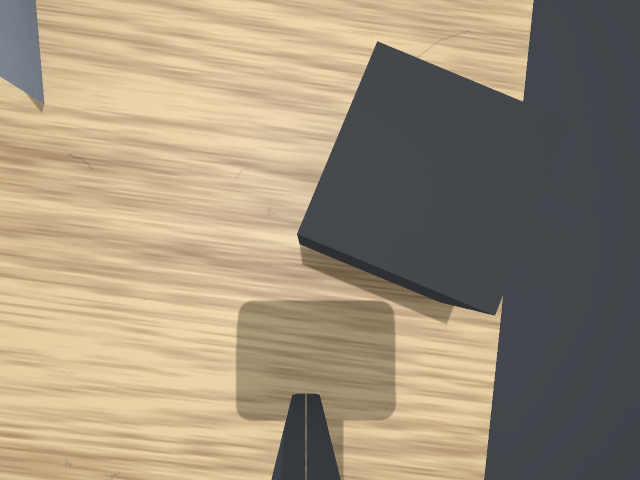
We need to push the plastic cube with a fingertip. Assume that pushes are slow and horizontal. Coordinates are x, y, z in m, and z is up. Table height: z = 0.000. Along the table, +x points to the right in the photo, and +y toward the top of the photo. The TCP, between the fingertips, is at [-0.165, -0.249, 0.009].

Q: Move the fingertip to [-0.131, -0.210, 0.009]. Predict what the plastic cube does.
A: It slides, and turns counterclockwise by about 20° (seen from above).

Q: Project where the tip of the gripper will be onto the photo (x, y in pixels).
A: [430, 256]
